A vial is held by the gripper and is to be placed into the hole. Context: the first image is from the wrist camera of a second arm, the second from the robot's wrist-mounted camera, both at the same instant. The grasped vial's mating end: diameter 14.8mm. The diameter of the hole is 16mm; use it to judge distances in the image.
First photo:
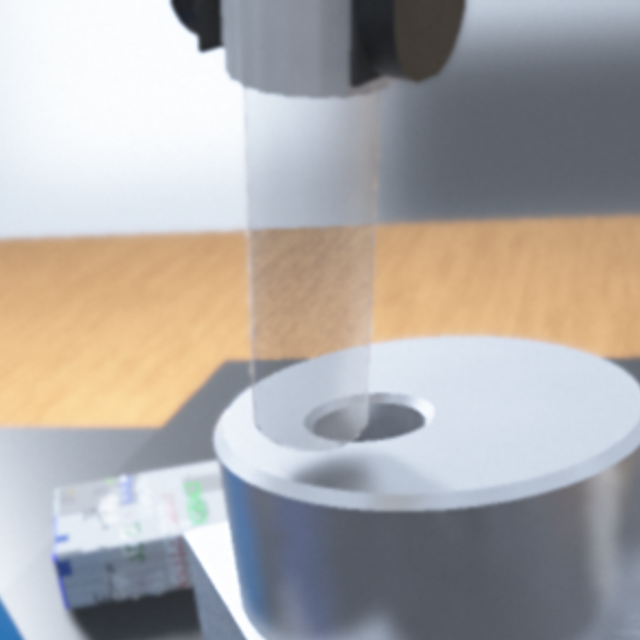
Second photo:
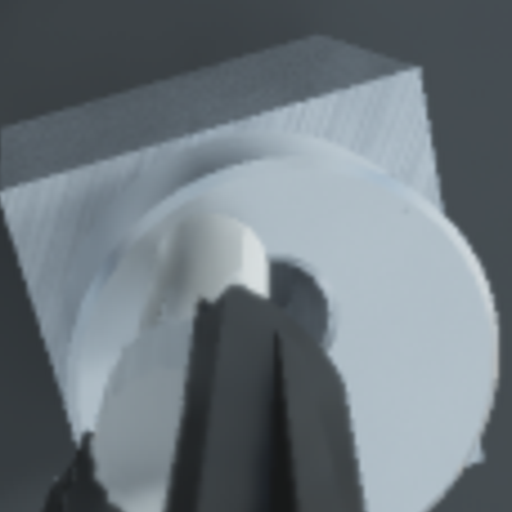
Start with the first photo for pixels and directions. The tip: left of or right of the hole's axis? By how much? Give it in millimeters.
7.9 mm left

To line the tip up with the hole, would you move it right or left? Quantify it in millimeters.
7.9 mm right

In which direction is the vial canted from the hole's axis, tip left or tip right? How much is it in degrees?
6 degrees left

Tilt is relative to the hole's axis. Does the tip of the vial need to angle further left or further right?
Further right

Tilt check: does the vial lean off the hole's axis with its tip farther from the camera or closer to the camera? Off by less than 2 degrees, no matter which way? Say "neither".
farther

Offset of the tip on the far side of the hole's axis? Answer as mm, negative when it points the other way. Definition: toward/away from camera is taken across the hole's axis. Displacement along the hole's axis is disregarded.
-10.0

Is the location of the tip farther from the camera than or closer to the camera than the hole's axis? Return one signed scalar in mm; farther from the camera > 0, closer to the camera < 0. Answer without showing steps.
-10.0

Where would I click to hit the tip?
(310, 423)

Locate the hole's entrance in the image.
(369, 416)

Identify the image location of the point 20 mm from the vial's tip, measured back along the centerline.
(310, 280)

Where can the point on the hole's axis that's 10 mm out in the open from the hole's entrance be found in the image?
(362, 347)

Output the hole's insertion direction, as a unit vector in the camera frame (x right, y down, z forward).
[0.07, 0.89, 0.46]

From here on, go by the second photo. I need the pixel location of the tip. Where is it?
(210, 267)

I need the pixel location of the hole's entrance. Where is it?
(273, 321)

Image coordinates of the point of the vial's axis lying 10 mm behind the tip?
(207, 292)

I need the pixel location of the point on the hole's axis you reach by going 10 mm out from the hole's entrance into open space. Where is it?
(287, 341)

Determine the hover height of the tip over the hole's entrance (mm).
3.7

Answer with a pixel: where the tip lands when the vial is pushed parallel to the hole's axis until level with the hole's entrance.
(206, 261)

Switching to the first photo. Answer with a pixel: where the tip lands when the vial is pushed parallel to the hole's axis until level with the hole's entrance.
(313, 450)

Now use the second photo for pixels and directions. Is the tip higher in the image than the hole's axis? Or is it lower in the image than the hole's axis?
higher

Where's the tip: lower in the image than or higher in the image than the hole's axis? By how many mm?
8.5 mm higher
